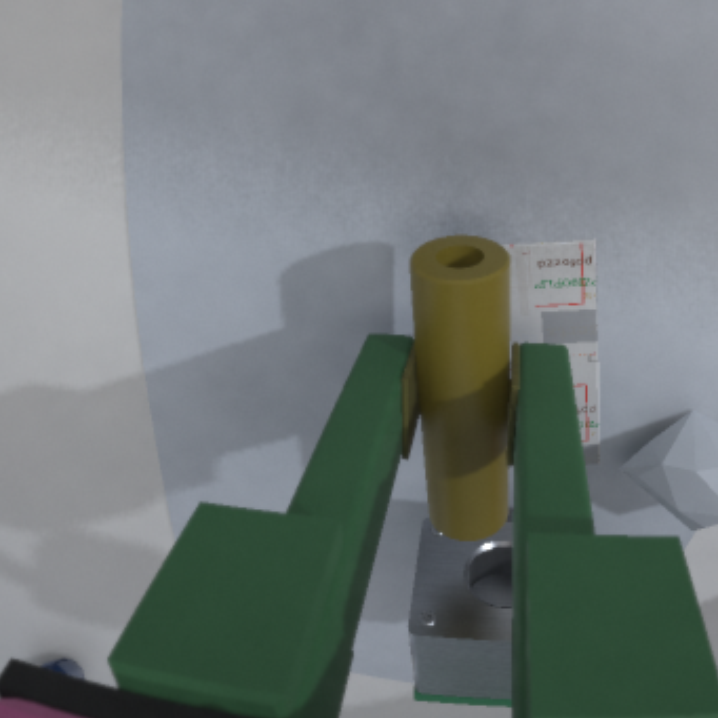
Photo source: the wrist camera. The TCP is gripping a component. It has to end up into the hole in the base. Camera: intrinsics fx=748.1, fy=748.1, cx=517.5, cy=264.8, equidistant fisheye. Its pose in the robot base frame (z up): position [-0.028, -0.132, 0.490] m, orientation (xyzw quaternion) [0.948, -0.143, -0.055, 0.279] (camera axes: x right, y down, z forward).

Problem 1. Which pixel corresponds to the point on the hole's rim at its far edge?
(505, 544)
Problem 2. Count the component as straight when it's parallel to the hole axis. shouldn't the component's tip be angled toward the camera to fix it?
no
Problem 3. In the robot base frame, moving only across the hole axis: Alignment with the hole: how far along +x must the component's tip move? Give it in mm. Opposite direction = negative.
+10.6
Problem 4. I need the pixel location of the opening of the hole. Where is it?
(504, 573)
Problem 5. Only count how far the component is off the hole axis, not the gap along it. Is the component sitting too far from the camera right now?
Yes
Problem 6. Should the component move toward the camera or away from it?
toward
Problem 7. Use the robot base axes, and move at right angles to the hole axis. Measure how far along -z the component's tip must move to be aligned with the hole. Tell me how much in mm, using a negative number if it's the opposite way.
-1.2
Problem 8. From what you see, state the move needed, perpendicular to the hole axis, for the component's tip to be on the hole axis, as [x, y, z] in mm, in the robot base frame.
[10.6, -4.1, 1.2]
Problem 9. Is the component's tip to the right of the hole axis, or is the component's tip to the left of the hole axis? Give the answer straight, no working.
Left
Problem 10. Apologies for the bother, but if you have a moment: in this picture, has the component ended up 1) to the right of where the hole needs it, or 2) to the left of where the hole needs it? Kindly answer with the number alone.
2
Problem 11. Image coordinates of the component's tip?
(468, 511)
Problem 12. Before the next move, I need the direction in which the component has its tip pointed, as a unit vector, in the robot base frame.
[-0.31, -0.95, 0.07]
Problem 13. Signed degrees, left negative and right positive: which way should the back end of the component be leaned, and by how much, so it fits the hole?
+2°
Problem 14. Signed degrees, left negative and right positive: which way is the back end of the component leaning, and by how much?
-2°
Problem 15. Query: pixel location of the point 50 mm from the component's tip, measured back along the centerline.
(463, 367)
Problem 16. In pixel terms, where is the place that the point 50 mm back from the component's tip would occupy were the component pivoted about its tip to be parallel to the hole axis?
(471, 378)
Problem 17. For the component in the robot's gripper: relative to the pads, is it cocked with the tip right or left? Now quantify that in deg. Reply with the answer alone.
Right, 2°
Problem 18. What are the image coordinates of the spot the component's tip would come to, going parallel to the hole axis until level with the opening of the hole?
(467, 568)
